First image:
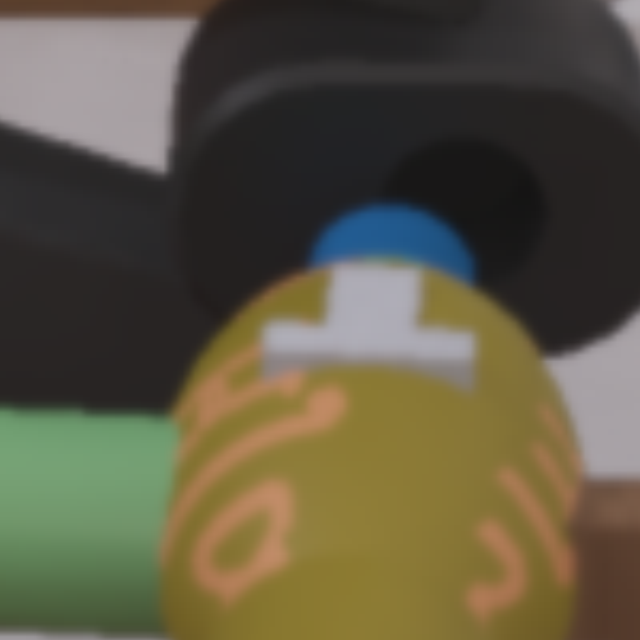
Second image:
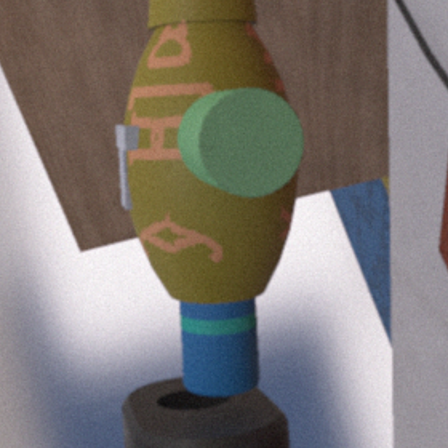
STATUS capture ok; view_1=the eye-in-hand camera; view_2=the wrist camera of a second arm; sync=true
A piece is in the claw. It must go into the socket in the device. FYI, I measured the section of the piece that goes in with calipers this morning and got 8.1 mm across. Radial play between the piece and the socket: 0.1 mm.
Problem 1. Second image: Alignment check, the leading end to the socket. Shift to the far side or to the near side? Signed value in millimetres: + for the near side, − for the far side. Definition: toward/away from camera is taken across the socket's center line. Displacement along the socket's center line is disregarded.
-3.0
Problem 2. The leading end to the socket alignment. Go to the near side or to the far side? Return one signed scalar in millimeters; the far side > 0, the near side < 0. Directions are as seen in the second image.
+3.0
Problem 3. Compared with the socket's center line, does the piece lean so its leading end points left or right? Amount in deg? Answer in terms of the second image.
1° left
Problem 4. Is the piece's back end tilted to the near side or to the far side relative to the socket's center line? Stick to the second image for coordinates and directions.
Near side
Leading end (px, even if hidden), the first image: [391, 280]
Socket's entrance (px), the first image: [461, 216]
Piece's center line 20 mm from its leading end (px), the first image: [372, 472]
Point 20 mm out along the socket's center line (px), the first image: [486, 394]
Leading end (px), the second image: [221, 383]
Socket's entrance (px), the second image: [194, 398]
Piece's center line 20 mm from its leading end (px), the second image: [211, 193]
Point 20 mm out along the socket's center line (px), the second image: [180, 213]
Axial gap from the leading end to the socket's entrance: 2.1 mm
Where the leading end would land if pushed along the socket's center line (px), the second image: [223, 404]
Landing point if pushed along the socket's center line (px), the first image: [389, 262]
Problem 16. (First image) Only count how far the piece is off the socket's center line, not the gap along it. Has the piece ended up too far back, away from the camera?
Yes
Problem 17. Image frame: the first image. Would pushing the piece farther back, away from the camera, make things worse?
Yes
